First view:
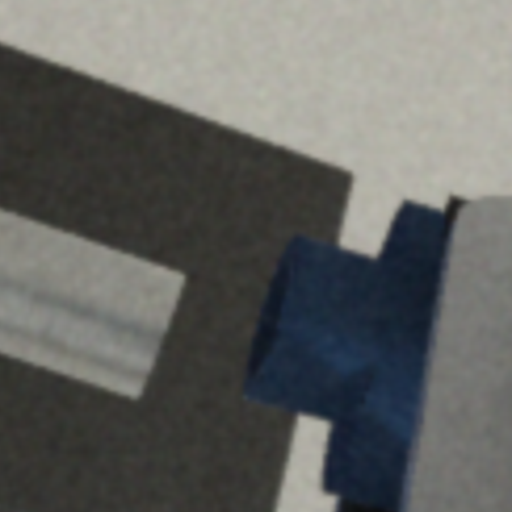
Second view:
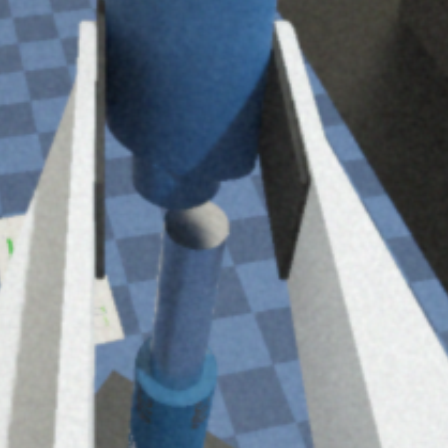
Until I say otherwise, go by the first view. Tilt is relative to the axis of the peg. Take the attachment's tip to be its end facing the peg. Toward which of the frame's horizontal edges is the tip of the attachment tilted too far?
Toward the bottom edge

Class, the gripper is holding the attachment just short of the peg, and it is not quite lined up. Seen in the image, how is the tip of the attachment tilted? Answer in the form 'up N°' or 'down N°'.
down 4°

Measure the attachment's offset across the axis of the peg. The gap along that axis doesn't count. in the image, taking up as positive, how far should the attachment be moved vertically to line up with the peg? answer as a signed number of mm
-5.2 mm

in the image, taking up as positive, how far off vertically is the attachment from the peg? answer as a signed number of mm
+5.2 mm

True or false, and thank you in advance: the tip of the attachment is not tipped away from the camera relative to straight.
True

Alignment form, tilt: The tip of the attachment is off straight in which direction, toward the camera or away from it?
The tip is off straight by 3° toward the camera.
